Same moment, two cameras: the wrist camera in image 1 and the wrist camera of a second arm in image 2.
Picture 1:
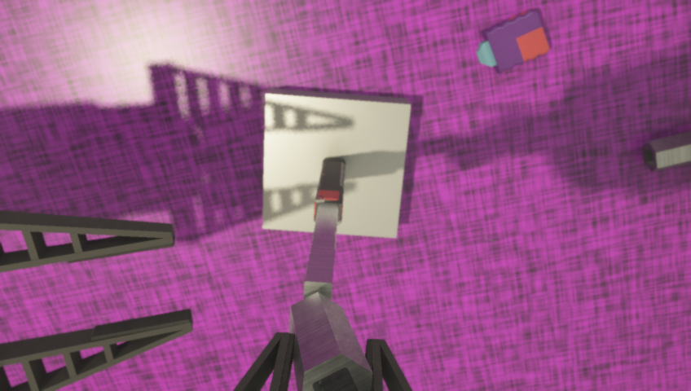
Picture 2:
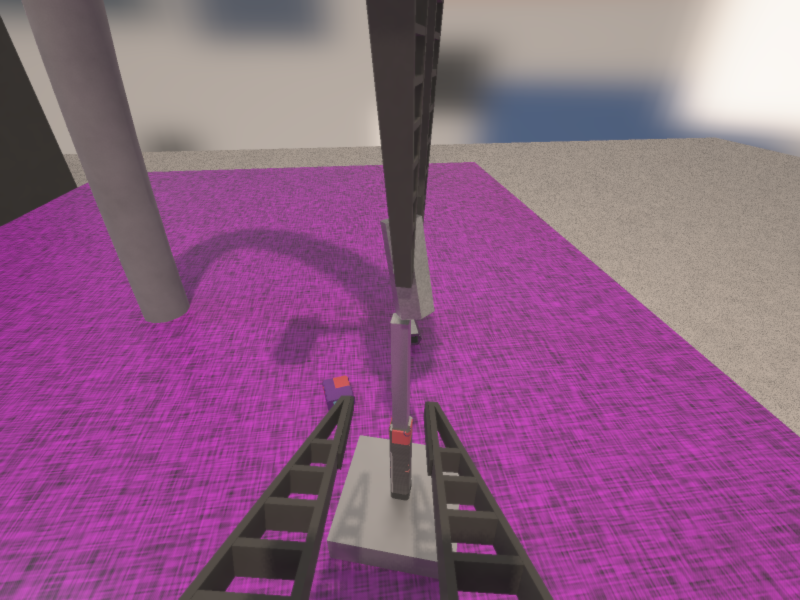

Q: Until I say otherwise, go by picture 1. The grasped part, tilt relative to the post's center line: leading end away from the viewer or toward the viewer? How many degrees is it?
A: Away, 11 degrees
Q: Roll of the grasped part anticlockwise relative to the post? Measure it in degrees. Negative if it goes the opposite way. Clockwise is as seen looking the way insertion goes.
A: 28
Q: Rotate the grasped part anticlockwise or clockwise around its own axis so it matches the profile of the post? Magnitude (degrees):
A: Clockwise, 28 degrees
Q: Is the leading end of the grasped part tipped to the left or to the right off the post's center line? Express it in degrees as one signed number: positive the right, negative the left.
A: -9
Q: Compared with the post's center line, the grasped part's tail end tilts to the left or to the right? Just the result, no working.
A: Right
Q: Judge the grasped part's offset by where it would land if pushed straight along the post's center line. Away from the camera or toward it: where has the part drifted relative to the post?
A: Away from it
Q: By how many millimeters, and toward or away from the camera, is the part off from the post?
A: 7.2 mm away from the camera.
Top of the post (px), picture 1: [317, 294]
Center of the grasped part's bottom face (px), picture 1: [315, 320]
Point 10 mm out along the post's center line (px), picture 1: [315, 309]
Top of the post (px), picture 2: [401, 318]
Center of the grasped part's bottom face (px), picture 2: [415, 312]
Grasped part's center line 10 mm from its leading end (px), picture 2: [412, 294]
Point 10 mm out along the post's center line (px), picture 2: [401, 302]
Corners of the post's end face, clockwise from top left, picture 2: [393, 312], [411, 314], [408, 325], [390, 323]
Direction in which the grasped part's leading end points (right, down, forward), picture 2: [0.15, 0.92, 0.35]
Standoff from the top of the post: 4.7 mm
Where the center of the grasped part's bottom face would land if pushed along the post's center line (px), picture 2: [414, 320]
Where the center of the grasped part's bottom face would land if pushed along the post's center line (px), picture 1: [316, 313]
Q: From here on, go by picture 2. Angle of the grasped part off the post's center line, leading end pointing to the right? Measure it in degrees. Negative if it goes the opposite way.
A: 9
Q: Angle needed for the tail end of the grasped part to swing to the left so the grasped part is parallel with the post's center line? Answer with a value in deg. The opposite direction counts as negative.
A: -9
